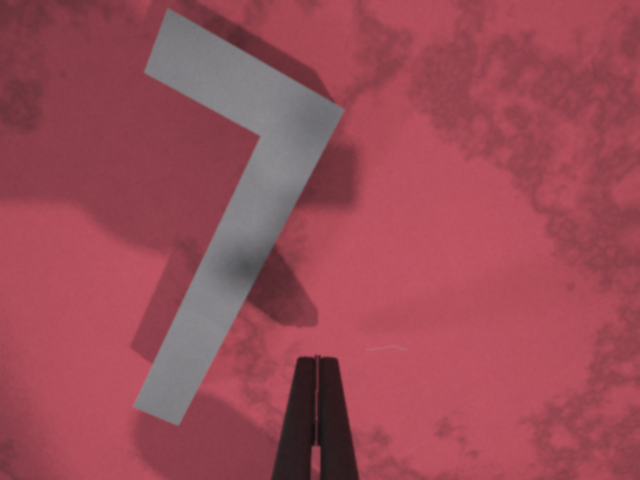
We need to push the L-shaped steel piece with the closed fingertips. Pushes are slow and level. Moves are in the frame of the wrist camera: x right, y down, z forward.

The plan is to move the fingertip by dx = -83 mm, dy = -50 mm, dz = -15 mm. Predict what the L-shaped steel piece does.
It slides, and turns clockwise by about 45° (seen from above).

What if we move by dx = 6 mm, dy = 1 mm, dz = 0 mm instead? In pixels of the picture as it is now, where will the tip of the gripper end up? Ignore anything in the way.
(331, 365)

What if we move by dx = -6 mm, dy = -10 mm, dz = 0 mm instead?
(301, 340)

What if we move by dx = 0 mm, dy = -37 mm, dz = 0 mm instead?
(317, 274)
